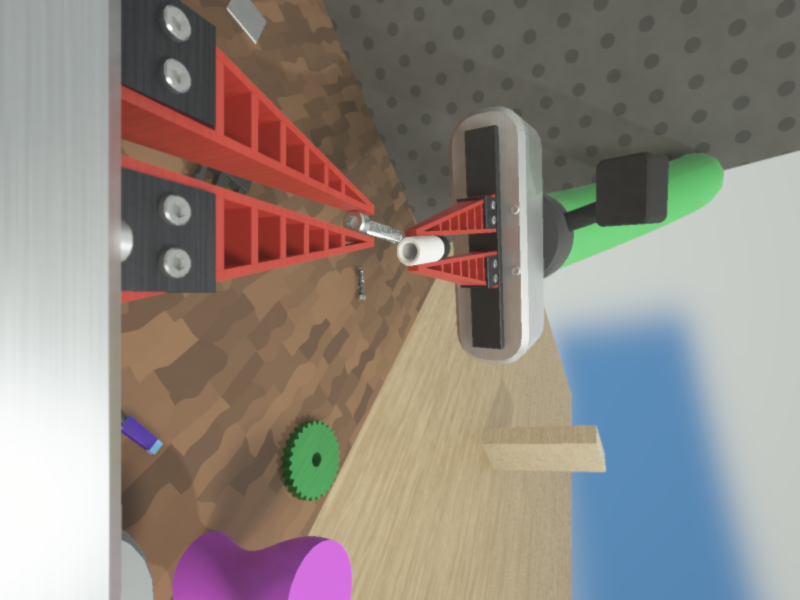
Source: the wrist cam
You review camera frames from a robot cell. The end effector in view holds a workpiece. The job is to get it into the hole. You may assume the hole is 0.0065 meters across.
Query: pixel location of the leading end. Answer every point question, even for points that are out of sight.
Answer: x=396, y=236
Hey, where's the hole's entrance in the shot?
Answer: x=408, y=251
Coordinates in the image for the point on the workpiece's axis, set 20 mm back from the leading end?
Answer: x=371, y=228
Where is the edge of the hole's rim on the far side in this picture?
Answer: x=400, y=252
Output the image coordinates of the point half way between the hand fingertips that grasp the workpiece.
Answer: x=367, y=226
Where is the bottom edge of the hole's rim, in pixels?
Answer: x=408, y=260
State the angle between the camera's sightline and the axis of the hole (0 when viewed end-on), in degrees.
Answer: 30
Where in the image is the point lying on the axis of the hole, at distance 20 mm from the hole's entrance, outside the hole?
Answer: x=379, y=254
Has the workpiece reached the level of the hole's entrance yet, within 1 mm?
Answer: Yes
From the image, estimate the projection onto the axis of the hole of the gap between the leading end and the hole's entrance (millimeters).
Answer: 1
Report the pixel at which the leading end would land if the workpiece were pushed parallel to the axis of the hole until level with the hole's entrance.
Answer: x=397, y=236
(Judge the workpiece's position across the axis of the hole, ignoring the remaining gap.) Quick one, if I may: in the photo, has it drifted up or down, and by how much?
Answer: Up, 6 mm
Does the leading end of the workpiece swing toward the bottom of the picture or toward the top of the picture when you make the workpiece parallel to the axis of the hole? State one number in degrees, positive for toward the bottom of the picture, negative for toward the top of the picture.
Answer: -9
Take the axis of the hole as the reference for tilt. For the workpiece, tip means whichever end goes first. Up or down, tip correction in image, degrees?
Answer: Up 9°
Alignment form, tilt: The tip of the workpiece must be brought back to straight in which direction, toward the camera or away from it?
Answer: The tip must be brought back 7° toward the camera.
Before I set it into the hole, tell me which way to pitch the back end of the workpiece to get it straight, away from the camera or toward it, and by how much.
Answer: Away from the camera by 7°
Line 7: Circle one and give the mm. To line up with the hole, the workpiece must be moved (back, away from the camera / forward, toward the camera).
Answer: Forward, toward the camera, 4 mm
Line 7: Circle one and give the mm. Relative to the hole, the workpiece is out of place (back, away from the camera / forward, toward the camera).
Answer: Back, away from the camera, 4 mm
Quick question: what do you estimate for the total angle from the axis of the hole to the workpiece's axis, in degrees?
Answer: 11
